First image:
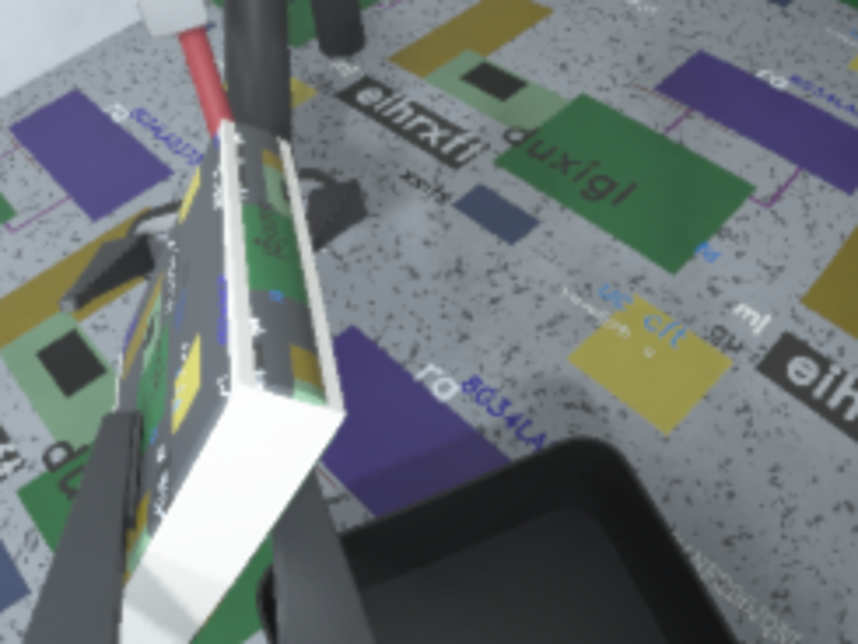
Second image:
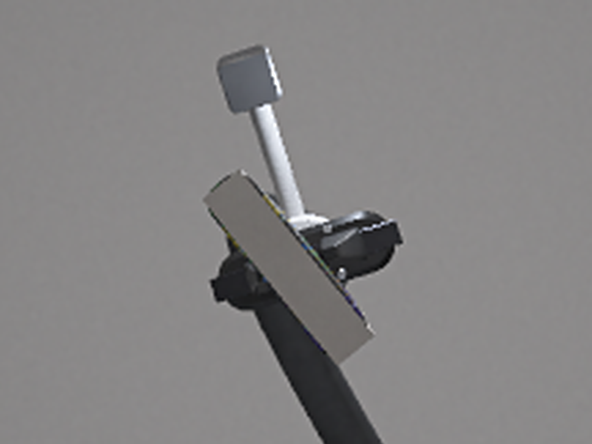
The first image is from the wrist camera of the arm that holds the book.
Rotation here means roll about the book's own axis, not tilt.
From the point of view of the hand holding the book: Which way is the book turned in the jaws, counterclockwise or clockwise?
Clockwise
